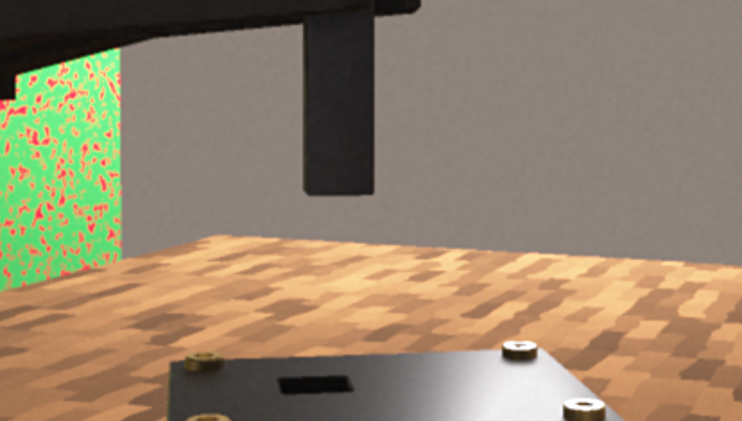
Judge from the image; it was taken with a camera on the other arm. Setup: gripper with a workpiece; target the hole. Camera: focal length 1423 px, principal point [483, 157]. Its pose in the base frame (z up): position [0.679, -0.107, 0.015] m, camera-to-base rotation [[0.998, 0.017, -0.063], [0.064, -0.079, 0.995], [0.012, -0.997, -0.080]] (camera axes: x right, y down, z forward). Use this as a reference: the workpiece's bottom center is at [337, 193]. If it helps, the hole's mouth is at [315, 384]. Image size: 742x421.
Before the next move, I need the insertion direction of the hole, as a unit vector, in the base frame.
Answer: [0.00, 0.00, -1.00]
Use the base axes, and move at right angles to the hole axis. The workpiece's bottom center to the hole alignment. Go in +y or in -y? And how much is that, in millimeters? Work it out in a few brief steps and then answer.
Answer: Move right ≈ -3.4 mm, along [0.98, 0.17, 0.00]
Move away from the camera ≈ 0.8 mm, along [-0.17, 0.98, 0.00]
y: -3.4 × 0.17 + 0.8 × 0.98 = 0.2 mm
=> 0.2 mm +y
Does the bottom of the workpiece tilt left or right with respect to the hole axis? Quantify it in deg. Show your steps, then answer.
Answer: Bottom at [337, 193]
20 mm back along its center line: [338, 61]
If it were straight, that would be at [338, 61]
The difference has a component of 0.1 px left
At about 6.65 px/mm, that's 0.1 / 6.65 = 0.0 mm
Its rear end leans asin(0.0 / 20) = 0° that way
=> 0 degrees
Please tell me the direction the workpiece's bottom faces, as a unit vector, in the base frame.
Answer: [0.01, -0.03, -1.00]
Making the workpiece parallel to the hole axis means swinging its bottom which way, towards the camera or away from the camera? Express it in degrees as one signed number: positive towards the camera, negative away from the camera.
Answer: -2
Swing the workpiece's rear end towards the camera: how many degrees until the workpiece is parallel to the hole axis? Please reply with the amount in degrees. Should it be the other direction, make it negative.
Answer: 2
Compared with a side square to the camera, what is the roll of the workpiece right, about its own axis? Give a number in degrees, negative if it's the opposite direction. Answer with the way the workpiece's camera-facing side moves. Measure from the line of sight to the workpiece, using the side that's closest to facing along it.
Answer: 5
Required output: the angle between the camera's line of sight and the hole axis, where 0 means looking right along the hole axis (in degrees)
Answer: 76
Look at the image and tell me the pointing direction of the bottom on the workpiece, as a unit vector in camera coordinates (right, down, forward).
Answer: [-0.01, 1.00, 0.05]
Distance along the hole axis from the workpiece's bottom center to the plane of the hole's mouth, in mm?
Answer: 29.7 mm
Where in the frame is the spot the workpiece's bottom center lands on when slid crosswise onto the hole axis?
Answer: [315, 192]
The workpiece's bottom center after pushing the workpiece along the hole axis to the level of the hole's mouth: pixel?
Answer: [337, 385]
